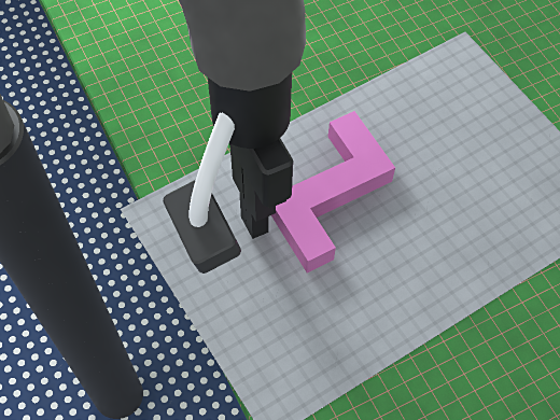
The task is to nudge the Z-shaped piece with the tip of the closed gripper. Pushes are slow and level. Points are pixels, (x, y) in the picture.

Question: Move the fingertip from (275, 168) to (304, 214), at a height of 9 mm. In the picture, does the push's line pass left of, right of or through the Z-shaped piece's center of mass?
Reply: Left of it

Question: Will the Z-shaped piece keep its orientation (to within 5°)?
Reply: No
